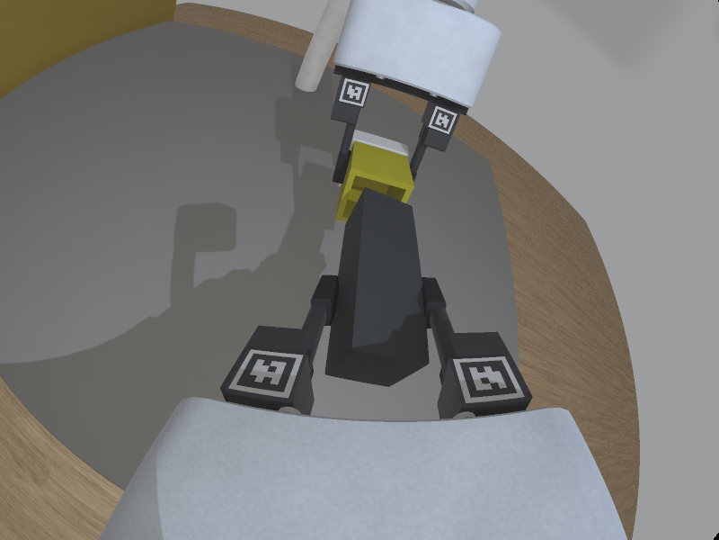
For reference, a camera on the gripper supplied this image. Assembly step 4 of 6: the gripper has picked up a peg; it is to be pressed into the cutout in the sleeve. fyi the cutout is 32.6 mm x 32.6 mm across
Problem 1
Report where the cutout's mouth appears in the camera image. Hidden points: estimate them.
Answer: (373, 203)
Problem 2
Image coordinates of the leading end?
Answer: (377, 214)
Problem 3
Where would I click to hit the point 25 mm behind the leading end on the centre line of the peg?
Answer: (377, 244)
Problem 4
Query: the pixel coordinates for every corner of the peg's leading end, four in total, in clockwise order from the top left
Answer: (365, 187), (410, 206), (388, 238), (346, 223)
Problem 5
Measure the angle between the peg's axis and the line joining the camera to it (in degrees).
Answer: 37
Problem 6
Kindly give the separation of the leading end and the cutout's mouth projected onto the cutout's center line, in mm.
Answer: 18.1
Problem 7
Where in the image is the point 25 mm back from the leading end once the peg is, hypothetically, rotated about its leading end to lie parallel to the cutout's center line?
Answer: (378, 244)
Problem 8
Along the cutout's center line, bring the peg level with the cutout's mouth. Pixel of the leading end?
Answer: (377, 197)
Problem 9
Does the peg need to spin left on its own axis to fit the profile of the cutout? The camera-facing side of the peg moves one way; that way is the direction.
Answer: Yes
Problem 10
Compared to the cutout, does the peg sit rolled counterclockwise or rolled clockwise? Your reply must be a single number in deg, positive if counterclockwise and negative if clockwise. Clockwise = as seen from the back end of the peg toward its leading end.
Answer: -7
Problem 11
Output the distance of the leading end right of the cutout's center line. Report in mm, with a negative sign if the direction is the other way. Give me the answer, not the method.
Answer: 2.7
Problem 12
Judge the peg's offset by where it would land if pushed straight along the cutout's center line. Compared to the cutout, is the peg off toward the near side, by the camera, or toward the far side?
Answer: Toward the near side, 4.7 mm.
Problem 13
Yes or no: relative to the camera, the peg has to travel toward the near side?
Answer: No
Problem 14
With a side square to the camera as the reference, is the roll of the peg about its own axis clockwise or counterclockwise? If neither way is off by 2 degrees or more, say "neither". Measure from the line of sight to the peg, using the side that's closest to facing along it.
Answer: Clockwise
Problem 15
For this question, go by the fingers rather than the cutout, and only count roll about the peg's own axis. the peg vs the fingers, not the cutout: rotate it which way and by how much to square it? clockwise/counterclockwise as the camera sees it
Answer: counterclockwise, 25°
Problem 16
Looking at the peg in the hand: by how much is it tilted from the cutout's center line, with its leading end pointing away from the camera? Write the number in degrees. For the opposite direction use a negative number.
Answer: 0
